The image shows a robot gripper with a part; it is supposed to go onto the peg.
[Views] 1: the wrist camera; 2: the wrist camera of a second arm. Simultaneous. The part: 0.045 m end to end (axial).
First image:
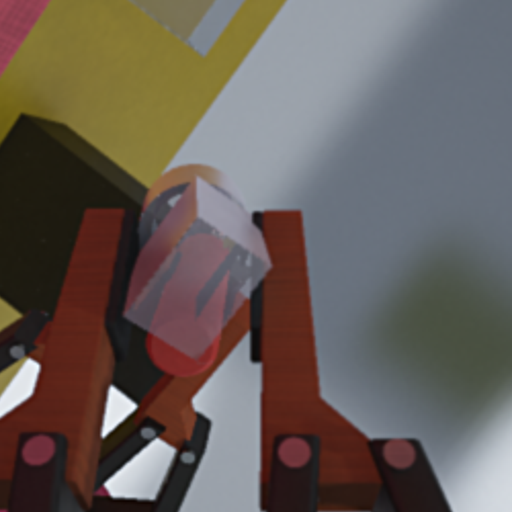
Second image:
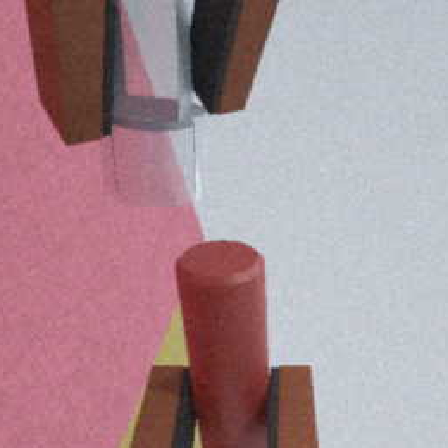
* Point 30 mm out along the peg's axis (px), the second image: (203, 83)
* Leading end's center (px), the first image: (195, 214)
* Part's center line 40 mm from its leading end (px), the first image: (197, 280)
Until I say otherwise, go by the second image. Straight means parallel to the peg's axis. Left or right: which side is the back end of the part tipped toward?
Right
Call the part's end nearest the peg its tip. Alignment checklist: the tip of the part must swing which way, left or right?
right
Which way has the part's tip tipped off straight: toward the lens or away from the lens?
Toward the lens, by 3°.
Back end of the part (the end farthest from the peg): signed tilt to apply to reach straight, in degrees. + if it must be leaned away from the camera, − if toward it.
-3°
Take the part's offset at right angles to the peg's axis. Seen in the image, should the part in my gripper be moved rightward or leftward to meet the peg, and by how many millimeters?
Rightward, 11.2 mm
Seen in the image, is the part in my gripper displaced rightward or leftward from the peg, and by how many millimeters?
Leftward, 11.2 mm
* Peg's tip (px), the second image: (219, 257)
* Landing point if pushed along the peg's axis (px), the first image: (195, 212)
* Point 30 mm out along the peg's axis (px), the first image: (164, 417)
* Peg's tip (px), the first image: (181, 347)
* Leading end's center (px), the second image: (156, 189)
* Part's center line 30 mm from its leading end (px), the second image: (147, 35)
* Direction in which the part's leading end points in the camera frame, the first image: [-0.10, -0.35, 0.93]
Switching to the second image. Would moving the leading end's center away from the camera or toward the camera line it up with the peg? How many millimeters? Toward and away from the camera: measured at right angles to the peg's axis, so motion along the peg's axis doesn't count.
Toward, 32.5 mm
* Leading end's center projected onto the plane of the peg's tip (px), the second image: (157, 195)
